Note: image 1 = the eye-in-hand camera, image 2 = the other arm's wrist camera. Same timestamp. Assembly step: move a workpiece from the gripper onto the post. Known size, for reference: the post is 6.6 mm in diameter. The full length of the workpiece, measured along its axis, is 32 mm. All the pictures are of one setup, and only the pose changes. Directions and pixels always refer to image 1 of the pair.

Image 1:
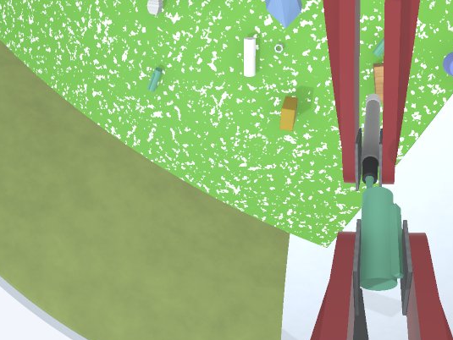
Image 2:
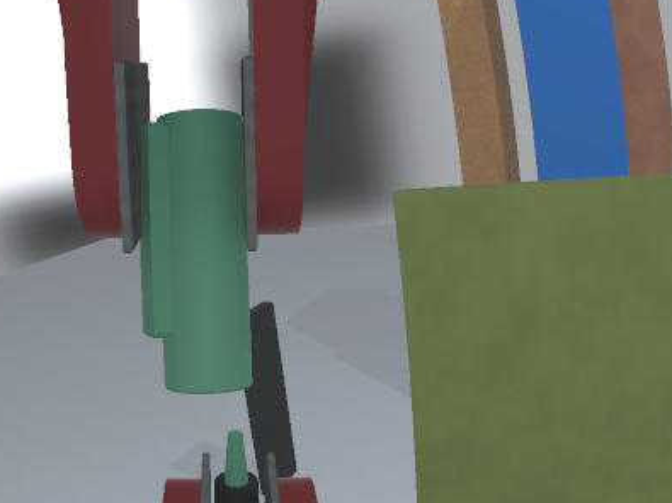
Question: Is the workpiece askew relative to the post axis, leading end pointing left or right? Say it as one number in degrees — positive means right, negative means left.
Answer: -1.0
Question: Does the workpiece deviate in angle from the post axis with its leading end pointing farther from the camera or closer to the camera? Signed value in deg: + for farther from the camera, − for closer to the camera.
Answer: -13.2

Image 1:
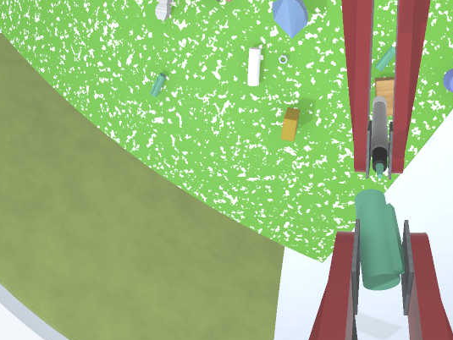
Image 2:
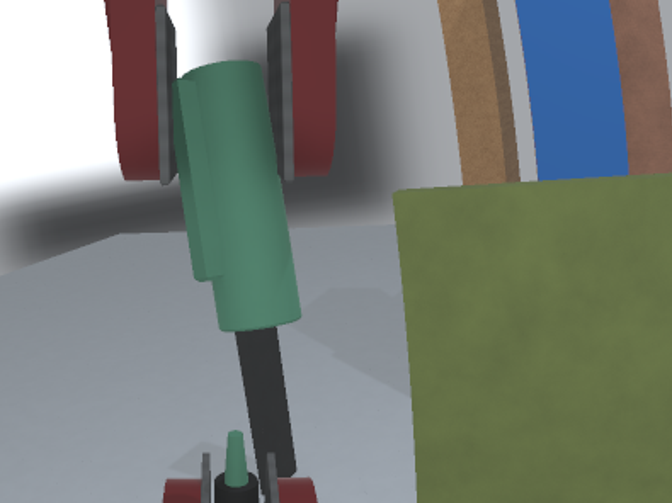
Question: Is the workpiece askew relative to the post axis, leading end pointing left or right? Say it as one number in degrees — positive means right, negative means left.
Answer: -7.1
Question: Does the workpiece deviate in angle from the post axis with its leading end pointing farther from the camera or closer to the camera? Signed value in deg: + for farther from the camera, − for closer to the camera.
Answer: -12.4

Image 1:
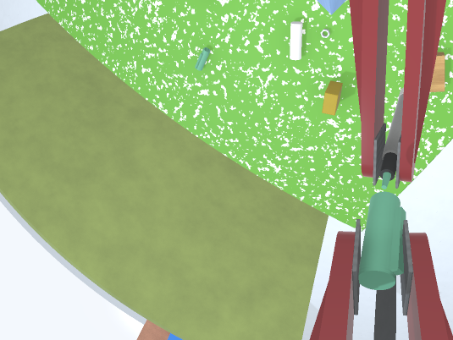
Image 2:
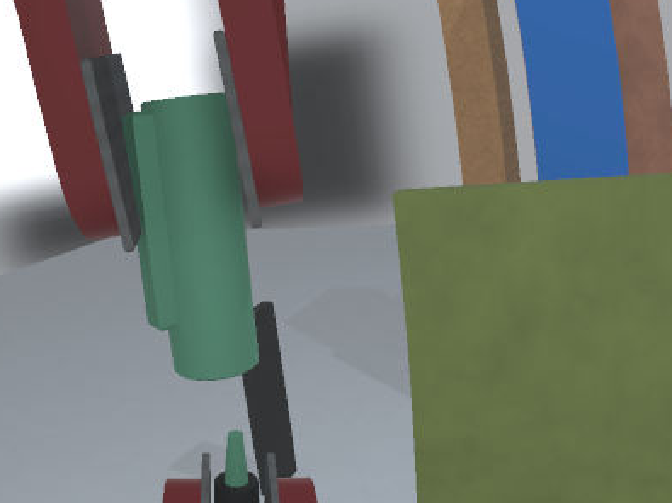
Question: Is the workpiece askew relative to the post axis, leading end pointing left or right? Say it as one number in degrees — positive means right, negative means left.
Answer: -4.8

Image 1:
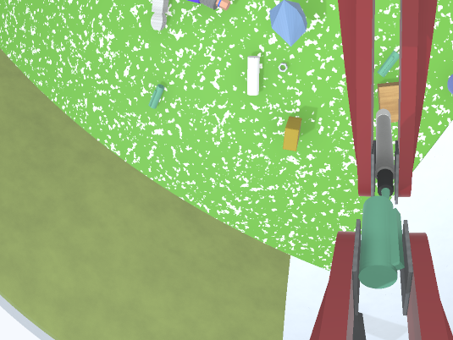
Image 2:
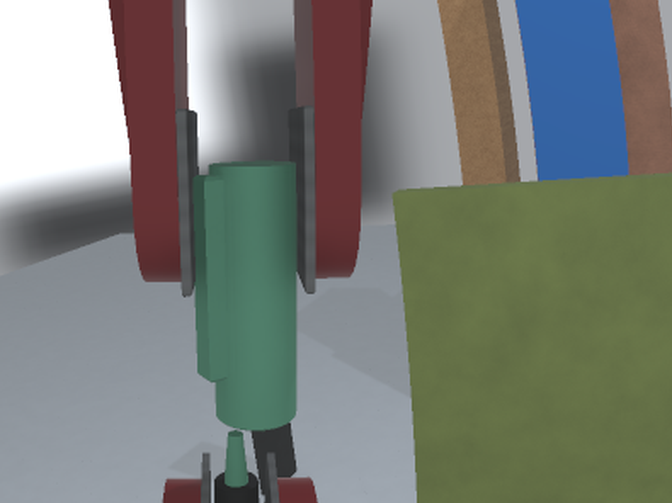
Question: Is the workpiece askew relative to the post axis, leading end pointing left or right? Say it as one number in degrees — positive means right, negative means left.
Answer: 0.0
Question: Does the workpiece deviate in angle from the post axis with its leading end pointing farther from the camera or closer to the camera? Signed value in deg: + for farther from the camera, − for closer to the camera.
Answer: 0.0

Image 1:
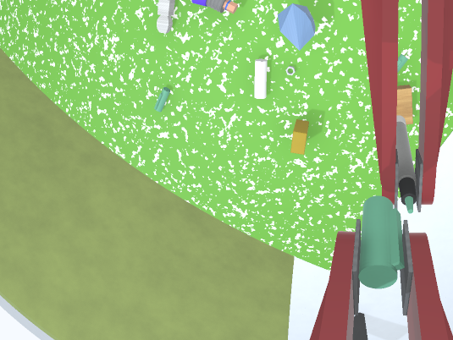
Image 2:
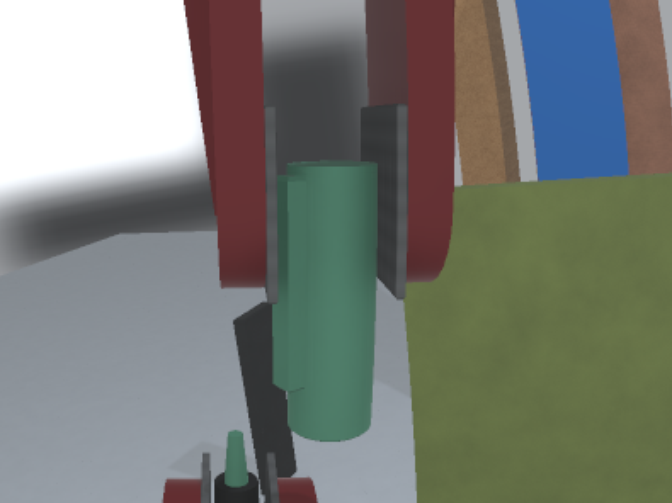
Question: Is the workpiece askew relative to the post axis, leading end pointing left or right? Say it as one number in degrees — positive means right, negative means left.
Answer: 0.0
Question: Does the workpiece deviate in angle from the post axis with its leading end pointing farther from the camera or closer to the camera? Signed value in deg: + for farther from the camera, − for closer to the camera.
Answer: 0.0
